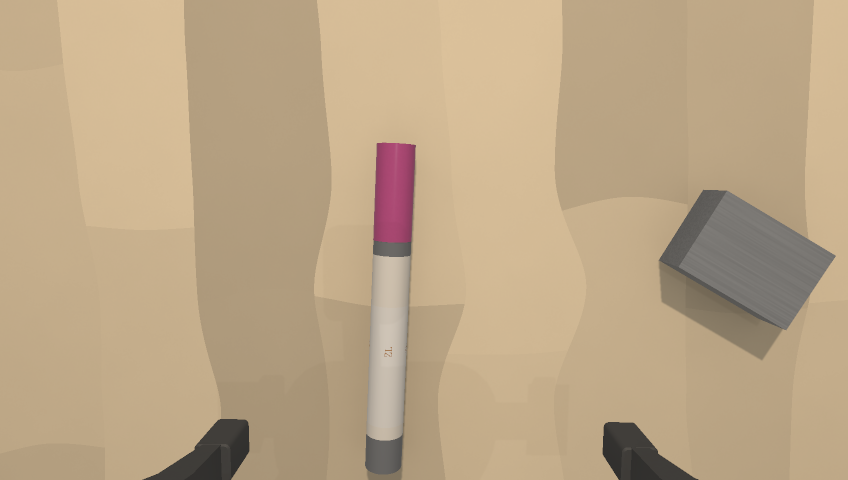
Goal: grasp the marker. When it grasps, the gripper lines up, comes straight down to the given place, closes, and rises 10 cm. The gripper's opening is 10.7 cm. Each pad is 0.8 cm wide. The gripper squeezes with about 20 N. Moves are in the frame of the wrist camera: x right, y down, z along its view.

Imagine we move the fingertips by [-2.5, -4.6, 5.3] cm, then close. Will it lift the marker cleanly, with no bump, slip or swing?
No.
